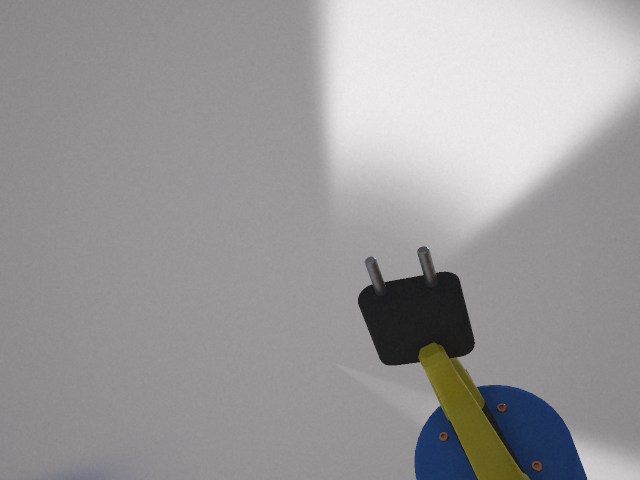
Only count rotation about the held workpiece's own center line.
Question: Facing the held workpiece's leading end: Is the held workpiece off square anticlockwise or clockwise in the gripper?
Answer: clockwise

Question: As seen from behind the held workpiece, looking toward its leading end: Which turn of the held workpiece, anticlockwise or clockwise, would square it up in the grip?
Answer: clockwise

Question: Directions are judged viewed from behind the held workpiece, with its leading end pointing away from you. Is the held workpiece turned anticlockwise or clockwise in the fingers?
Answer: anticlockwise

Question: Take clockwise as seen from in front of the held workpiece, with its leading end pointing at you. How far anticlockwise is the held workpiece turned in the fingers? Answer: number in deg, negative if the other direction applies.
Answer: -18.2
